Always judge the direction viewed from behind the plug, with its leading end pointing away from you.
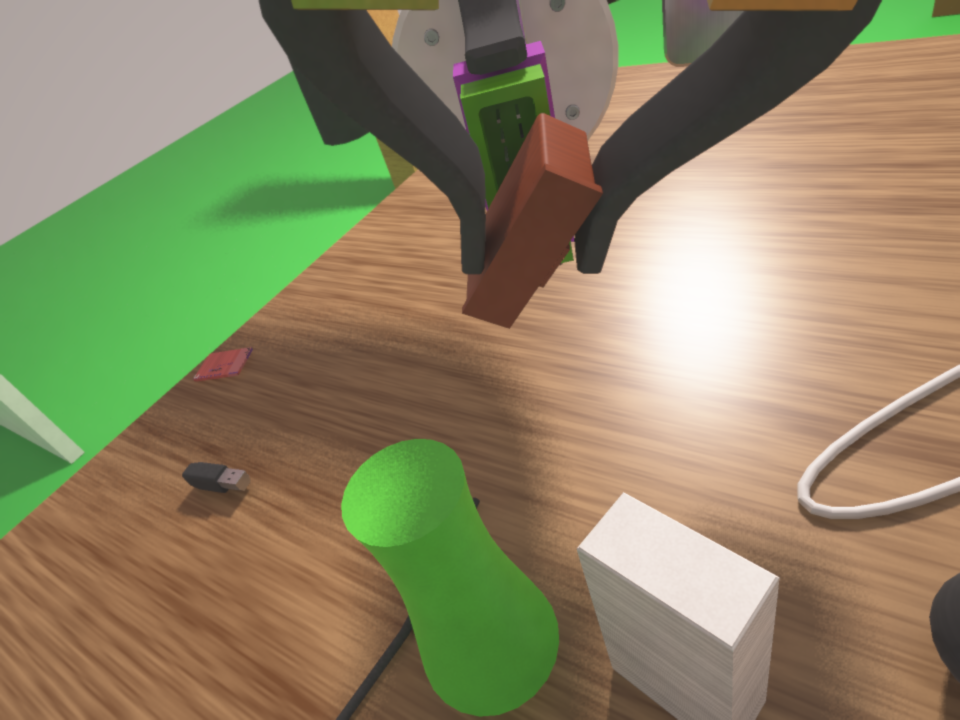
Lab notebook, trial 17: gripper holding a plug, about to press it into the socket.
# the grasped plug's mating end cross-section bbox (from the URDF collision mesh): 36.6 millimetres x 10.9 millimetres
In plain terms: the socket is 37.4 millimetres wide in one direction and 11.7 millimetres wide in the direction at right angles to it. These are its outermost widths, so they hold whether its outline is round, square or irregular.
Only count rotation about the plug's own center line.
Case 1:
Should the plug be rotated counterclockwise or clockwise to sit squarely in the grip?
counterclockwise
